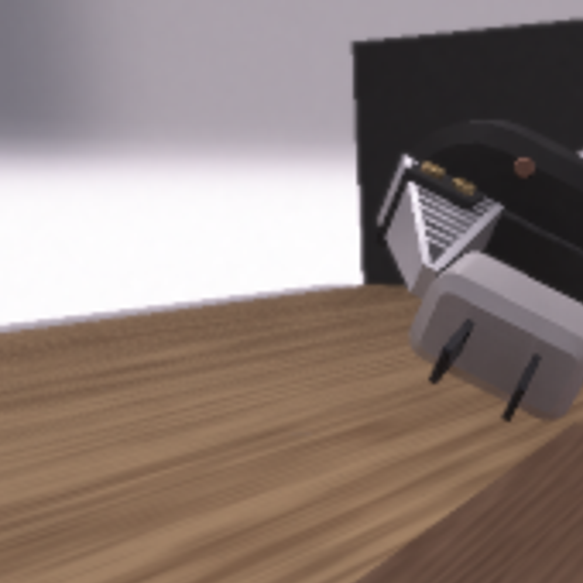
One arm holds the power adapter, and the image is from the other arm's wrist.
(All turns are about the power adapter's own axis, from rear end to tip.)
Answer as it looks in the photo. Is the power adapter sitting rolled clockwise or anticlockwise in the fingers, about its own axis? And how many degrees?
0°

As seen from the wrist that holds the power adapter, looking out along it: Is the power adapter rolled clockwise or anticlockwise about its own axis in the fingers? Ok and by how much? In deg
0°

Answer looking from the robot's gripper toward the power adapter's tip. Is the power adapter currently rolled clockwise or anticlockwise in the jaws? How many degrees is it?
0°

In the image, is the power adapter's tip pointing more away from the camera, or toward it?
Toward
